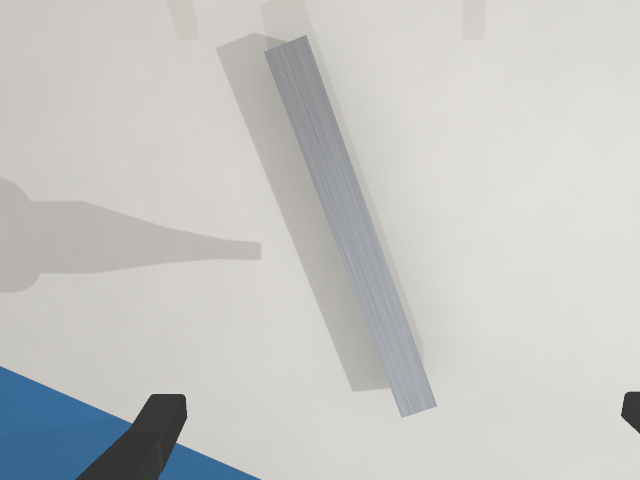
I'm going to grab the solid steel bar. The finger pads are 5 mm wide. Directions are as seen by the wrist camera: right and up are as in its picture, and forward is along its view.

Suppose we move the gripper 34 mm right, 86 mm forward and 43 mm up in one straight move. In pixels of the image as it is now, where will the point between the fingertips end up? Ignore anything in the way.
[443, 235]

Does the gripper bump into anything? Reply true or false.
false

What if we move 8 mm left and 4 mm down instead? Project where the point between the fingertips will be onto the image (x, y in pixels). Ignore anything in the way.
[373, 421]

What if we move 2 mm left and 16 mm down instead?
[398, 468]
